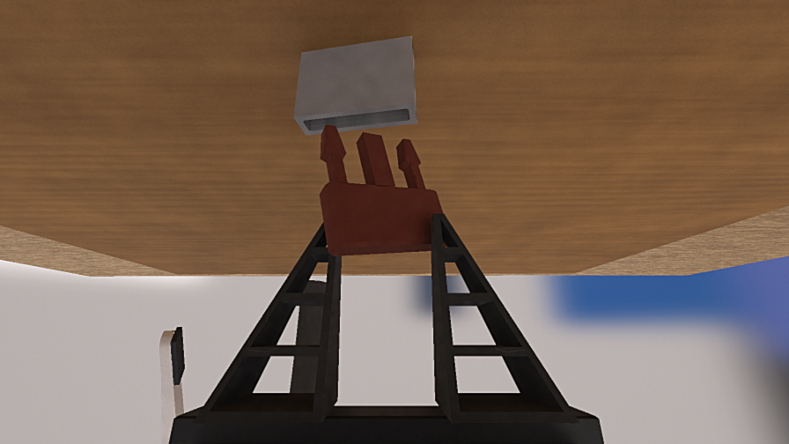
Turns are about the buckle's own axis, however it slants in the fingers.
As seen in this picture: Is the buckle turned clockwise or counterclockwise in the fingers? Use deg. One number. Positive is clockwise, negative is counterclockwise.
+29
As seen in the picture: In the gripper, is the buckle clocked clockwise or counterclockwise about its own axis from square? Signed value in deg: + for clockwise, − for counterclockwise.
+29
